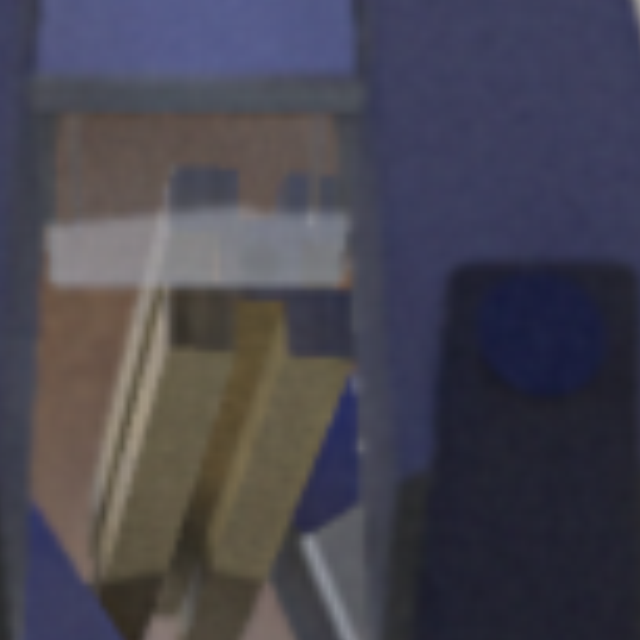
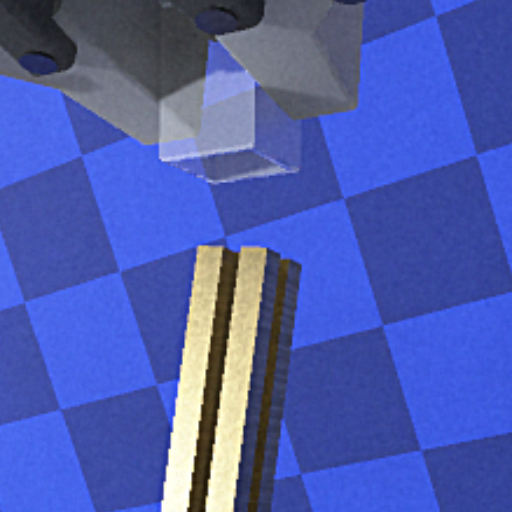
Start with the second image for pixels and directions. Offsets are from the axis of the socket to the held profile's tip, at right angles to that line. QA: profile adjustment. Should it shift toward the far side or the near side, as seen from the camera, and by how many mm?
Far side, 3 mm
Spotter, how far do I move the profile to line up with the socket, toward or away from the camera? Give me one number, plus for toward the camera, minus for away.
-3 mm
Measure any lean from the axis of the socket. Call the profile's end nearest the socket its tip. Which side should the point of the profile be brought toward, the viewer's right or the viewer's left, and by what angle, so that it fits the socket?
The viewer's left, 8°
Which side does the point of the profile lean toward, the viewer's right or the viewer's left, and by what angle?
The viewer's right, 8°
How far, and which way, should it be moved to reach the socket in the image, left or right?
3 mm left
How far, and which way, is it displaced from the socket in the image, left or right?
3 mm right
